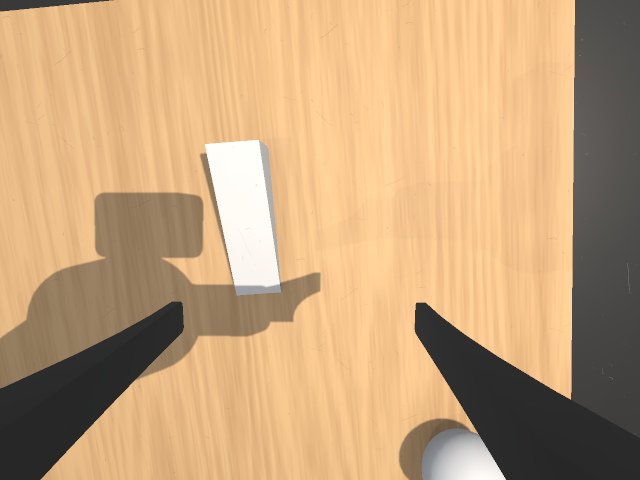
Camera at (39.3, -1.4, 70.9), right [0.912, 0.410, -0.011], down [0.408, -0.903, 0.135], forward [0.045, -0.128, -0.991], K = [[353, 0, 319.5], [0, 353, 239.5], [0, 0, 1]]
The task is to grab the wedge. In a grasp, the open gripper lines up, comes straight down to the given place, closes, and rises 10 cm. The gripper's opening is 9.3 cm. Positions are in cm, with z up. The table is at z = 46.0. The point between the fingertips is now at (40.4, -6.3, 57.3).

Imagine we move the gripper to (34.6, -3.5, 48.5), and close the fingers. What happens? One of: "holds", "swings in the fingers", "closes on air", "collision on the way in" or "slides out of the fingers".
holds

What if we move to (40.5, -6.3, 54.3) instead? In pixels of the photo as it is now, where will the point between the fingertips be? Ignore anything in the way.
(304, 294)

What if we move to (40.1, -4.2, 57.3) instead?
(313, 265)
